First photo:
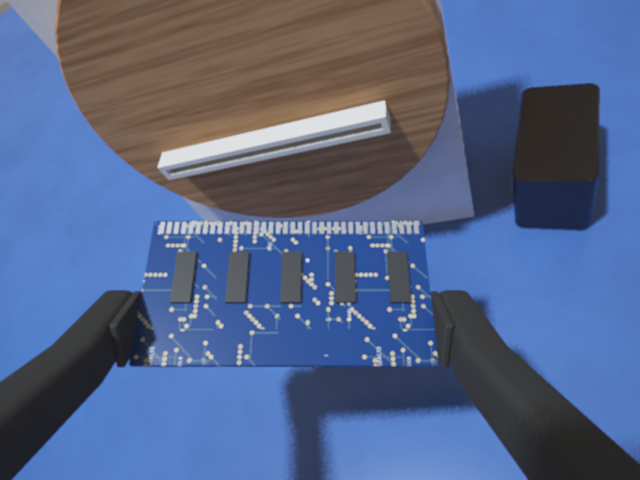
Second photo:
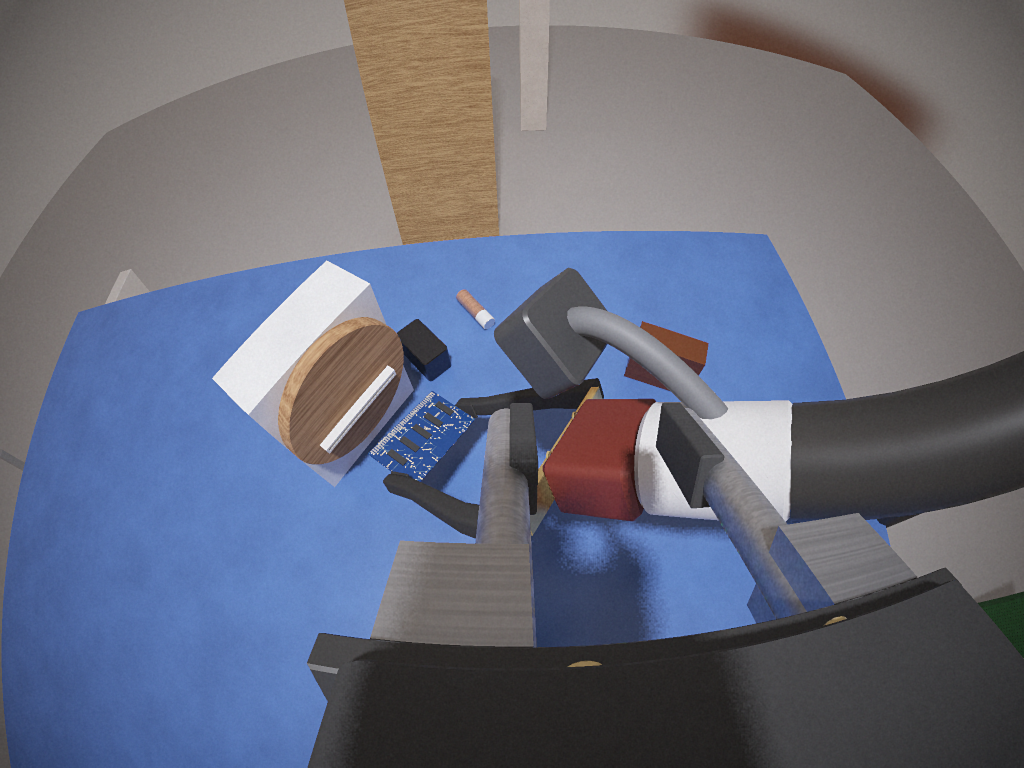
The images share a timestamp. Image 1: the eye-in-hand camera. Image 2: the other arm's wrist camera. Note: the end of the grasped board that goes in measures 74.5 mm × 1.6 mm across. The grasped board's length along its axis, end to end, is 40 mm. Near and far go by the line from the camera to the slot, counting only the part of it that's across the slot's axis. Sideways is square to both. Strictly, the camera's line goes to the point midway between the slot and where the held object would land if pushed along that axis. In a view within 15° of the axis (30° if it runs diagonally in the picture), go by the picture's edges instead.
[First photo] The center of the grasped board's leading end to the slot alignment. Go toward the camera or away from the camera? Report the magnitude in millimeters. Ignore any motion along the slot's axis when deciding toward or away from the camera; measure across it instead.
Away, 6.3 mm
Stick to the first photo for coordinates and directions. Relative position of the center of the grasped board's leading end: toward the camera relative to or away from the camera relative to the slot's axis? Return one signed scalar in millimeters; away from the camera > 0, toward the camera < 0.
-6.3
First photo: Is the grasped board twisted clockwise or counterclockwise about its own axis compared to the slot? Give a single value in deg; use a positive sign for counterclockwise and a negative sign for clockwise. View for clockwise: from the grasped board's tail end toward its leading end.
-19.7
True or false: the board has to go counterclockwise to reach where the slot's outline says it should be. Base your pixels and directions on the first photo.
True.
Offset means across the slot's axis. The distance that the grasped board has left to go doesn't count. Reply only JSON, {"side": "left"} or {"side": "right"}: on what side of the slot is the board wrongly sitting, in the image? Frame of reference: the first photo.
{"side": "right"}
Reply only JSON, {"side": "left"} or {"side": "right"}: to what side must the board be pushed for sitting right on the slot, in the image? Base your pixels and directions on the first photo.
{"side": "left"}
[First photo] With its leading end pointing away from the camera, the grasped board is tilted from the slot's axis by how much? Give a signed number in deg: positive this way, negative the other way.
-6.1
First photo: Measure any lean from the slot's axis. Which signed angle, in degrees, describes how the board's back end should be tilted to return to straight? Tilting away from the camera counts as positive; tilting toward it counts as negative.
-6.1°
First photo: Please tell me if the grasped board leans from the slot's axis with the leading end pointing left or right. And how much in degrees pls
Left, 4.2°
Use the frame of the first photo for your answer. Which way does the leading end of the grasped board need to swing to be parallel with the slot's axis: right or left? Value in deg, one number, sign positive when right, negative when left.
4.2
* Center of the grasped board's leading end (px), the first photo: (288, 222)
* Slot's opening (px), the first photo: (267, 151)
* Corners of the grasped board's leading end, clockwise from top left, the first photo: (159, 220), (416, 220), (415, 223), (161, 223)
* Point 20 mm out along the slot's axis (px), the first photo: (259, 199)
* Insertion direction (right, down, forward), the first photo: [0.06, -0.83, 0.56]
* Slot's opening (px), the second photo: (361, 411)
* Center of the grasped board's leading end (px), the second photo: (401, 420)
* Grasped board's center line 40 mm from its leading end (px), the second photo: (446, 451)
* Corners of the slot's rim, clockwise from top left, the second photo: (392, 373), (393, 375), (330, 450), (329, 448)
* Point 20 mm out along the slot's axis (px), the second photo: (381, 425)
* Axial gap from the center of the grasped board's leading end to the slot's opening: 31.2 mm
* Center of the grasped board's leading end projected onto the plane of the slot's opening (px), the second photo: (370, 399)
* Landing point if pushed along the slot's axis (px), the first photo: (297, 141)
